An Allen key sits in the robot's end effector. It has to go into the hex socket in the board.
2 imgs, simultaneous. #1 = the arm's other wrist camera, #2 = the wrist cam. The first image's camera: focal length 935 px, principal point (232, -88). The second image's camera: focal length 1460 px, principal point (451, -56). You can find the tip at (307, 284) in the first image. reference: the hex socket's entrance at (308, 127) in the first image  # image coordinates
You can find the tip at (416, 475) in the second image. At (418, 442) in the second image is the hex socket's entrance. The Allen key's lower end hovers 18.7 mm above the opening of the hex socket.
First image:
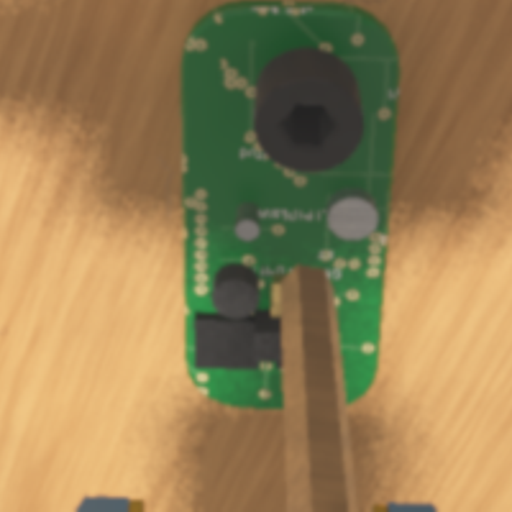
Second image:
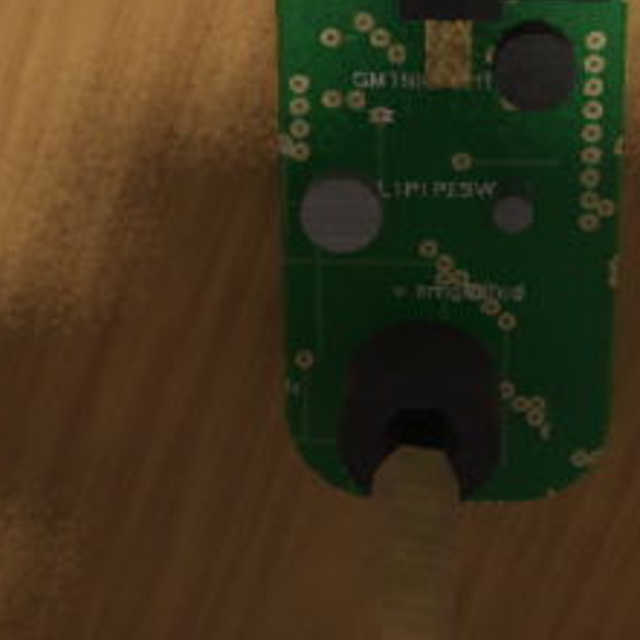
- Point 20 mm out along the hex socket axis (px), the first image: (314, 222)
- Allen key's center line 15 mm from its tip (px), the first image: (313, 381)
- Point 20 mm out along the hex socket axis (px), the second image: (409, 597)
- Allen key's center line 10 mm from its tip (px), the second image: (409, 568)
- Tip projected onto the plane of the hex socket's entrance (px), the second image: (425, 345)
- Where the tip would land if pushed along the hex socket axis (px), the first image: (302, 189)
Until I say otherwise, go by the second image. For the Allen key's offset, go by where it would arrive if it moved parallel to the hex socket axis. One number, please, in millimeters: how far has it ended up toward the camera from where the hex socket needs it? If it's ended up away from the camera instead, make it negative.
+9.9 mm
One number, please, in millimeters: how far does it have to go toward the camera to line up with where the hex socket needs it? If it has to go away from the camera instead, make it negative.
-9.9 mm
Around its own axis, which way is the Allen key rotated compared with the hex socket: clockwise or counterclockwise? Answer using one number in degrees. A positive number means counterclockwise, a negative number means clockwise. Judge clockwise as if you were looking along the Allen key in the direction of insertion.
-9
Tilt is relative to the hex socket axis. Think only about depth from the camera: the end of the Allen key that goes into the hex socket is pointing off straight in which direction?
Toward the camera
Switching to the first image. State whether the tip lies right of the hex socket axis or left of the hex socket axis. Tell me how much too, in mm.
1.3 mm left
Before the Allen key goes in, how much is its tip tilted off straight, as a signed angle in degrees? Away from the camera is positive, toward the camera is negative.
+2°
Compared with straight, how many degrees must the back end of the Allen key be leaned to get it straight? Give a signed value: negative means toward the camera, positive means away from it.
+2°
